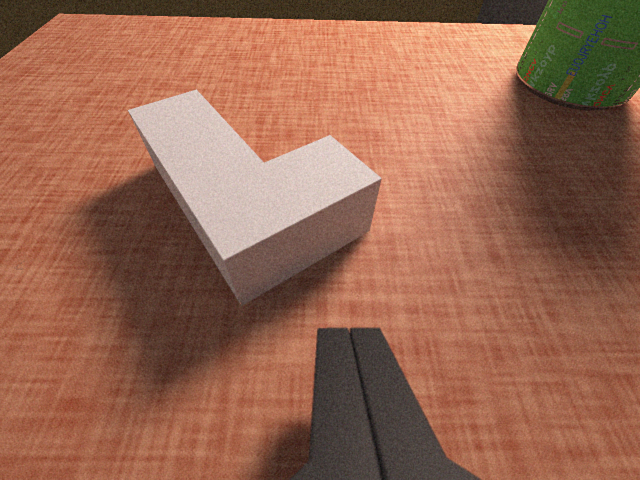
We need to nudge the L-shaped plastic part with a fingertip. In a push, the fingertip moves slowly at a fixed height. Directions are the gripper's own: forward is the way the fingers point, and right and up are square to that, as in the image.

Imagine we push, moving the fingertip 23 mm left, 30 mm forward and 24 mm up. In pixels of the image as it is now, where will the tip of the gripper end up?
(272, 238)

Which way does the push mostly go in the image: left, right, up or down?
up

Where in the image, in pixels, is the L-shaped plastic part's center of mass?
(241, 188)

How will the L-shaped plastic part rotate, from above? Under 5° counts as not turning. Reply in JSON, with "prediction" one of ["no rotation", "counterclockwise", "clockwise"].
{"prediction": "no rotation"}

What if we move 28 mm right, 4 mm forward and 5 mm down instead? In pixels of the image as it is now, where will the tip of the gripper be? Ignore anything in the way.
(445, 357)

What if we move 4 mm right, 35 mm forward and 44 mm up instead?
(352, 179)

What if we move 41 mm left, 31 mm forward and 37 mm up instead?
(218, 200)

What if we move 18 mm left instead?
(282, 352)

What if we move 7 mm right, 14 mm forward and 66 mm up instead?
(375, 100)
